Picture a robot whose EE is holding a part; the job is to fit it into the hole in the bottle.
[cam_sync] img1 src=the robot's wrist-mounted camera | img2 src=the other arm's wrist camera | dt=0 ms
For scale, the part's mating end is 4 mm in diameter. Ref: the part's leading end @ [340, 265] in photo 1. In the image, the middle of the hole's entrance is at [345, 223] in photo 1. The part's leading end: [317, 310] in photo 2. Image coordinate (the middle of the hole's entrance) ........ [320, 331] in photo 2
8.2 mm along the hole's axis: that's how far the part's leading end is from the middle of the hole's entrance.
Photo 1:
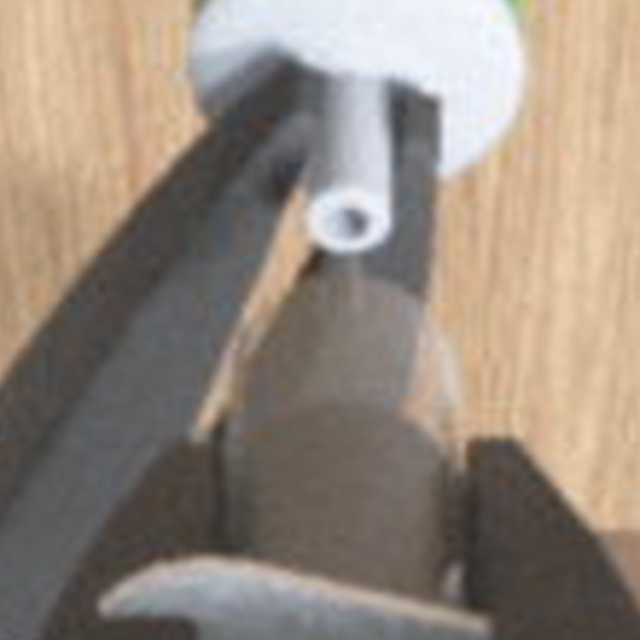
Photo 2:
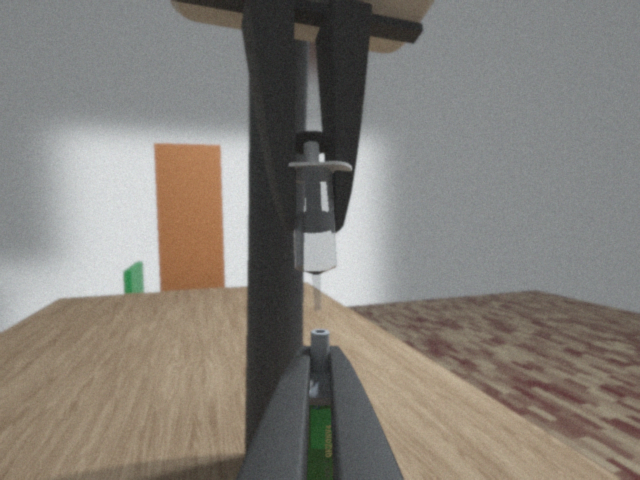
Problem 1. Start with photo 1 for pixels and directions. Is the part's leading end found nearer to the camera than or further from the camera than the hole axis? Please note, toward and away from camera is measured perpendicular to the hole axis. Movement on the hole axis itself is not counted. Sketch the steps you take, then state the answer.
Photo 1: leading end at [340, 265], hole at [345, 223]
Photo 2: leading end at [317, 310], hole at [320, 331]
Let g be the gap along the axis, d the offset away from photo 1's camera, and s the offset to the right in photo 1
s ≈ -0.3 mm
In photo 1 it looks 3.8 mm out along the axis: 0.71 g + 0.71 d = 3.8
In photo 2 it looks 8.6 mm out along the axis: 0.96 g - 0.28 d + 0.07 s = 8.6
Solving: g = 8.2 mm, d = -2.8 mm
=> nearer
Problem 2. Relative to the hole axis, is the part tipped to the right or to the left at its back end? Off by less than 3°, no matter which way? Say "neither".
neither
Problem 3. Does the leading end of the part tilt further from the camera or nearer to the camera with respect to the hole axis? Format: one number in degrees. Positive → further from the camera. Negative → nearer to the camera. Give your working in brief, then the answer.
If it were straight, the part would be seen about 46° from end-on
It's seen about 28° from end-on
Its back end leans 46 - 28 = 18° nearer to the camera, so its leading end points further from the camera
=> 18
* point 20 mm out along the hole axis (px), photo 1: [337, 386]
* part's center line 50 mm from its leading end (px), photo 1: [344, 600]
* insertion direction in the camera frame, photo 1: [0.06, -0.60, 0.80]
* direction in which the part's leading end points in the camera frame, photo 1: [0.01, -0.32, 0.95]
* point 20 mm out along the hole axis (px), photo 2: [320, 284]
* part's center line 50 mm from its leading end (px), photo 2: [313, 201]
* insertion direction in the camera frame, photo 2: [0.00, 1.00, 0.07]
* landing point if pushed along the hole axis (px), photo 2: [317, 329]
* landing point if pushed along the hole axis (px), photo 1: [344, 201]
